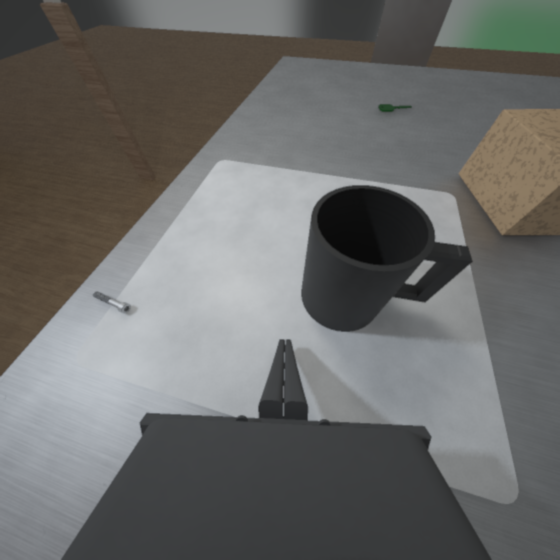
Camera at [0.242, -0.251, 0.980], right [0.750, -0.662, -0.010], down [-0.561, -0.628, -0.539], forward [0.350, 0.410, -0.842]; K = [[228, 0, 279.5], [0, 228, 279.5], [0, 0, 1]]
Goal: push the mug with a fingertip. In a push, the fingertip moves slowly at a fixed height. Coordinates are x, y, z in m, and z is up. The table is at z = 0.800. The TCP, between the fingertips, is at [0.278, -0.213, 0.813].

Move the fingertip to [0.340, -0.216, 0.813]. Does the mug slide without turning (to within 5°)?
Yes

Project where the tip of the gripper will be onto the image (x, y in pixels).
[342, 296]

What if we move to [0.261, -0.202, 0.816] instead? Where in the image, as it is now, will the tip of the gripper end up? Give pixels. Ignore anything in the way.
[256, 345]
